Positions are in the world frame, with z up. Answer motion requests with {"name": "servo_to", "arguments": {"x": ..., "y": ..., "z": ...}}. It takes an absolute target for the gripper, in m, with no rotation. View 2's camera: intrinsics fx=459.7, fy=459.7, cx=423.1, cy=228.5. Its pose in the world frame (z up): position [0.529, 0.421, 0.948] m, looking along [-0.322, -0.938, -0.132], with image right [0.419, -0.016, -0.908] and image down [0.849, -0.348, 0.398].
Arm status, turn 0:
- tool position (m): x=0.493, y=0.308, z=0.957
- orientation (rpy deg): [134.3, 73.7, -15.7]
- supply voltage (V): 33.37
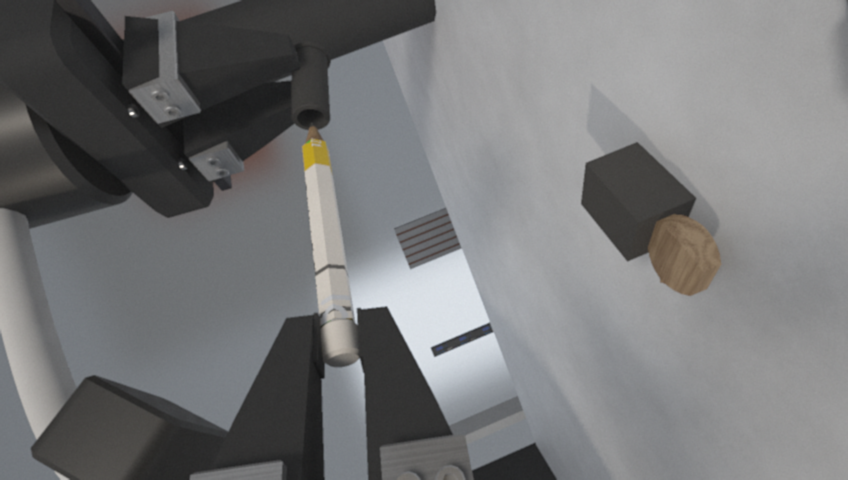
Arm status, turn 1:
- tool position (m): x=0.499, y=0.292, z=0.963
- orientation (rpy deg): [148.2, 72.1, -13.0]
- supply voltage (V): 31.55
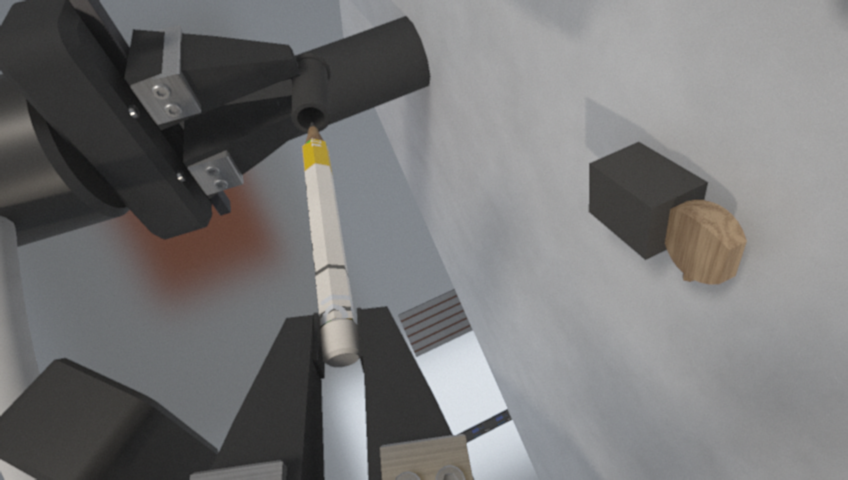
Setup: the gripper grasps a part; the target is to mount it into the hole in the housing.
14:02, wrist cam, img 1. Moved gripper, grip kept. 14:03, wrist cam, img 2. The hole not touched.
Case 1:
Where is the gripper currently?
x=0.499, y=0.292, z=0.963
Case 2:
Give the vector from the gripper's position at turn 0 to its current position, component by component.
x=0.006, y=-0.016, z=0.006
